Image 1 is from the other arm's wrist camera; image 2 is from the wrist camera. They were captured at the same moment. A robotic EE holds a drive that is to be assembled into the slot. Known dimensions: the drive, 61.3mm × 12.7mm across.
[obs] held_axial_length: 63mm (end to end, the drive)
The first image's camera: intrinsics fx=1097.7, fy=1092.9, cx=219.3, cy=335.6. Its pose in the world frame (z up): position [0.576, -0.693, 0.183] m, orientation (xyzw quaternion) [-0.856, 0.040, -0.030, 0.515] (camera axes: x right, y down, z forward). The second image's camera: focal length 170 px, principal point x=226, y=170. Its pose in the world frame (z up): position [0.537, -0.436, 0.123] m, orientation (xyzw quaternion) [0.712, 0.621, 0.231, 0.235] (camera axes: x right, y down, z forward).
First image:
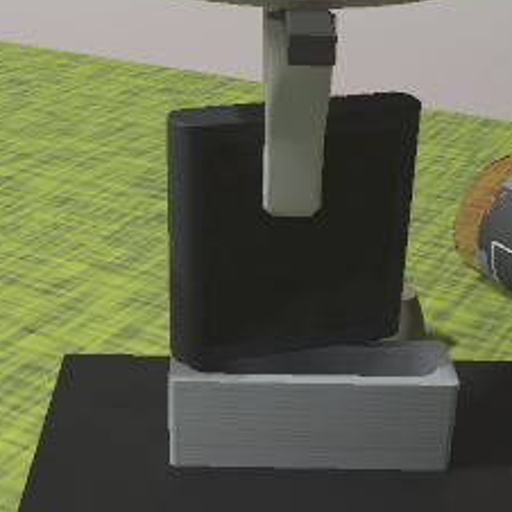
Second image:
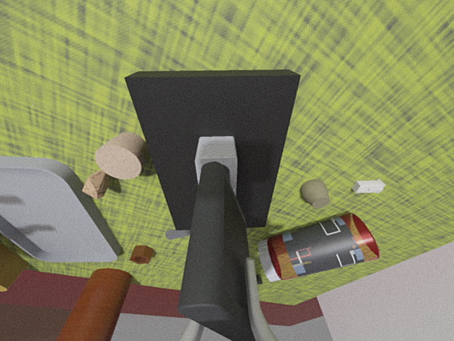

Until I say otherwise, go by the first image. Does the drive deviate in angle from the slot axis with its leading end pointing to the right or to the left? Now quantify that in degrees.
Left, 0.1 deg
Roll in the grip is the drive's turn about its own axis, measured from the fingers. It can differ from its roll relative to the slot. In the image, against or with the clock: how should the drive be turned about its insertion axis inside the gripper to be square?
with the clock
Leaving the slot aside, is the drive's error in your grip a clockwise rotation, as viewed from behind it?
No
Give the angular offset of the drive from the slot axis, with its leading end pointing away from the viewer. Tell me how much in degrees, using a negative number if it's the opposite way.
1.4
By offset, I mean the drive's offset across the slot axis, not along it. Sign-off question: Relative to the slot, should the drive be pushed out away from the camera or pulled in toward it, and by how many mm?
In toward the camera, 4.9 mm
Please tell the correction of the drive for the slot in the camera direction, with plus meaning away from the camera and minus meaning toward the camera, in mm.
-4.9 mm
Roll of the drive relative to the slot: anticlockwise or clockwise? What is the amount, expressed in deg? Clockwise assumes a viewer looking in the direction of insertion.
Anticlockwise, 17.2 deg
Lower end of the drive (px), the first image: x=286, y=340
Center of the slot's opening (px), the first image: x=311, y=360
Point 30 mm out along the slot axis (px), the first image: x=317, y=253
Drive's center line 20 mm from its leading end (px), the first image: x=289, y=271
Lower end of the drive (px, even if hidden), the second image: x=226, y=198
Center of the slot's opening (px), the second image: x=218, y=202
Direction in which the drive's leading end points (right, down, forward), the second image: [-0.01, -0.62, 0.78]
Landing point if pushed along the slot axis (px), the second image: x=226, y=195
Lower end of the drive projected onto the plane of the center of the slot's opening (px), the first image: x=286, y=349
